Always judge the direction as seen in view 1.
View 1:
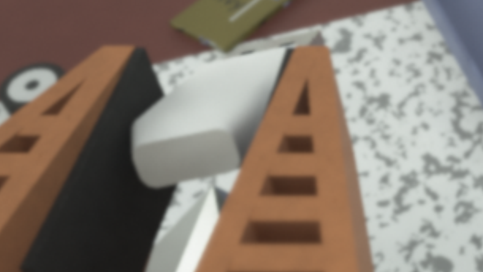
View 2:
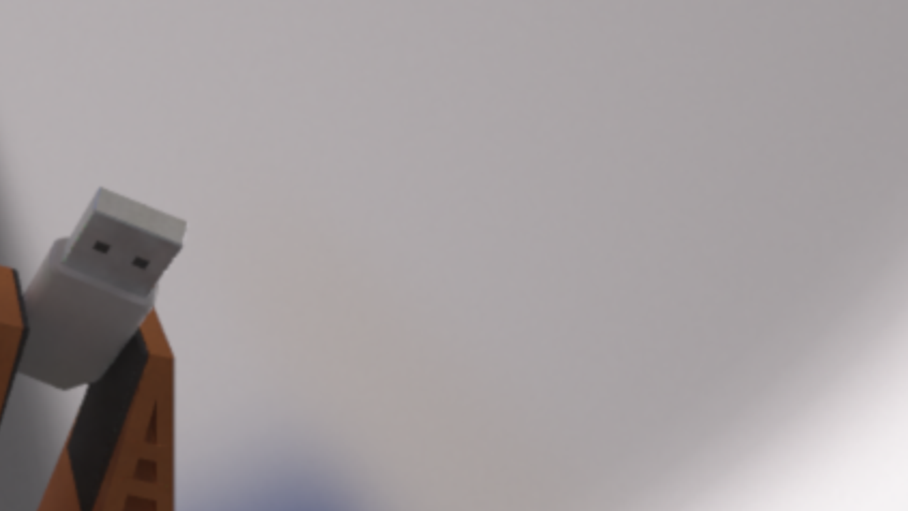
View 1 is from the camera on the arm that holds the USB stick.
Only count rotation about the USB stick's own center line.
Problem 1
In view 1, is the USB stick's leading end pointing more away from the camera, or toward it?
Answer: Away
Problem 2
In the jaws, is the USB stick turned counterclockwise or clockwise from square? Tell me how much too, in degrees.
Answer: Counterclockwise, 11°
